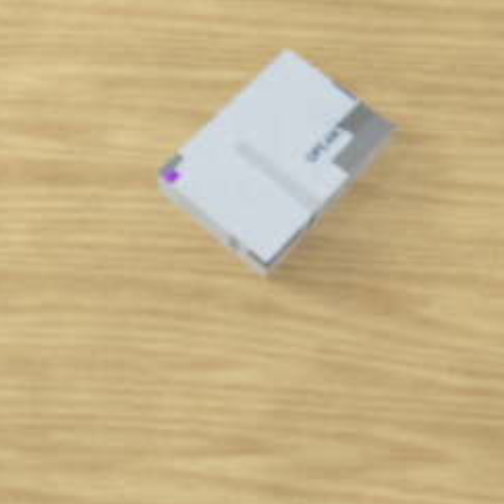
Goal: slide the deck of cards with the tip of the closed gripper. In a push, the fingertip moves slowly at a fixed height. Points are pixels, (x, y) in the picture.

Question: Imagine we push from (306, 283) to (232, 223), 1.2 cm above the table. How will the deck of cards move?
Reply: It slides, and turns clockwise by about 25° (seen from above).

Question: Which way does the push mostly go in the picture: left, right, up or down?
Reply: left
